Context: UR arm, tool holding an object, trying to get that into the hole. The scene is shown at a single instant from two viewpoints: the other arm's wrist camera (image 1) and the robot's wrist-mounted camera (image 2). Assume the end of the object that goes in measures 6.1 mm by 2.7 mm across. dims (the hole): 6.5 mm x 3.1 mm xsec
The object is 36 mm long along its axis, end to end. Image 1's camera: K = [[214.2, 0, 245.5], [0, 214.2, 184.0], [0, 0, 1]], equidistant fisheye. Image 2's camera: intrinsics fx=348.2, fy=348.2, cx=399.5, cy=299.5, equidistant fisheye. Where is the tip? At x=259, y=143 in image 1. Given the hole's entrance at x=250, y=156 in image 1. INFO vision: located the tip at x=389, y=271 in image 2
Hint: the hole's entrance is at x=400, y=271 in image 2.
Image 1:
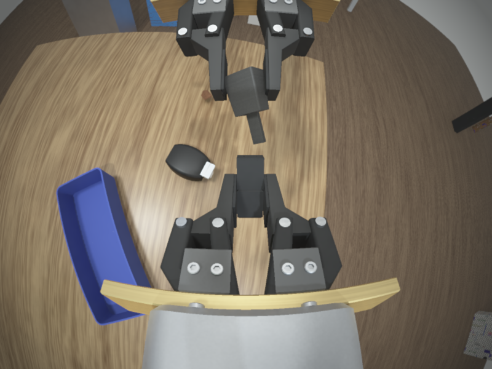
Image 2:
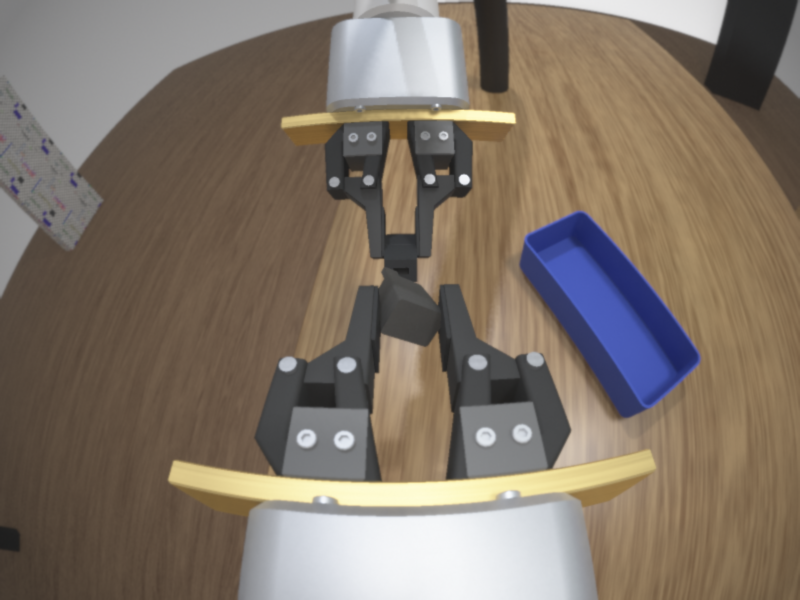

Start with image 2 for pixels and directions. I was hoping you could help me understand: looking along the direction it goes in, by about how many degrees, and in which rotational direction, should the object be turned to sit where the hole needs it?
30° counterclockwise

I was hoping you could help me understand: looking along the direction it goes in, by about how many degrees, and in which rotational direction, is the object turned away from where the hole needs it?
30° clockwise

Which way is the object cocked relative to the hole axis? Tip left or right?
Left

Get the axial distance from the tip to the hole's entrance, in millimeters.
7.1 mm

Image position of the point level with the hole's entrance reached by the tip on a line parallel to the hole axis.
x=389, y=264

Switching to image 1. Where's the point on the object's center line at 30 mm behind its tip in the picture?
x=245, y=84

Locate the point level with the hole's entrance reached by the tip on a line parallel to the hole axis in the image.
x=259, y=157

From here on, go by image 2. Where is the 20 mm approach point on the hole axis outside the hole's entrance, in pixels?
x=401, y=295

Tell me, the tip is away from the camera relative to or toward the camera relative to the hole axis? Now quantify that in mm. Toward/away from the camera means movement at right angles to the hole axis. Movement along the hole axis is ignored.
Toward, 3.1 mm

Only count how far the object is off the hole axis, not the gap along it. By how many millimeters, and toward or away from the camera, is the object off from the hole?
3.1 mm toward the camera.

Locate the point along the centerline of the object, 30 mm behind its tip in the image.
x=409, y=314

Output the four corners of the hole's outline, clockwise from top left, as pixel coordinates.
x=392, y=267, x=408, y=267, x=408, y=274, x=393, y=274

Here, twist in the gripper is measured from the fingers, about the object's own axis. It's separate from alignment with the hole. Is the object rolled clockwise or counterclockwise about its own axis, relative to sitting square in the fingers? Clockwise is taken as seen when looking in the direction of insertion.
Clockwise

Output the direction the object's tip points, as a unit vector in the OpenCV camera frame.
[-0.24, -0.51, 0.82]
